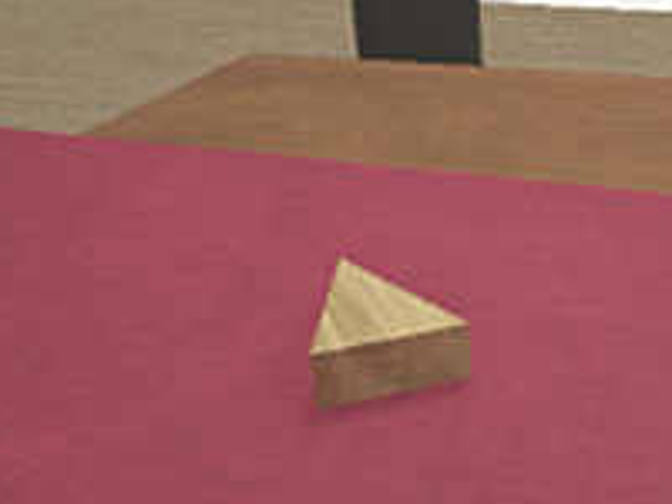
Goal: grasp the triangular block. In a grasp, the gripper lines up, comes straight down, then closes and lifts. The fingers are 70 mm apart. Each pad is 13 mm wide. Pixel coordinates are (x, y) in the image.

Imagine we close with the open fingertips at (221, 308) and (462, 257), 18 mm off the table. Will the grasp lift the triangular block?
No.
